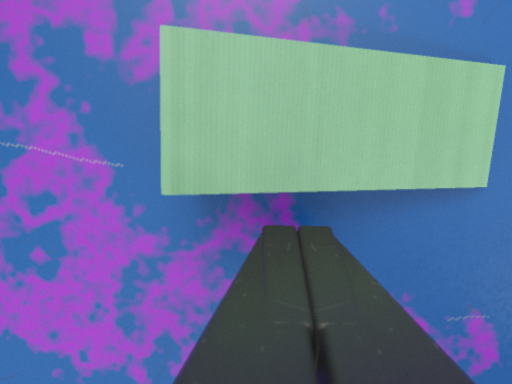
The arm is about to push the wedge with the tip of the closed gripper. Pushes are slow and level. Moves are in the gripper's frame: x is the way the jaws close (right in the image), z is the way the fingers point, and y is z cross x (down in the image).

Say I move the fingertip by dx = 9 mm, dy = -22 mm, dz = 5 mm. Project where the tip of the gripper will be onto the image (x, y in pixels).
(335, 164)

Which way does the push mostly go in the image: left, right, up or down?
up

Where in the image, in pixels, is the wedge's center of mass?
(302, 120)

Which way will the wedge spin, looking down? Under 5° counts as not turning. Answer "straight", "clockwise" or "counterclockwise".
counterclockwise
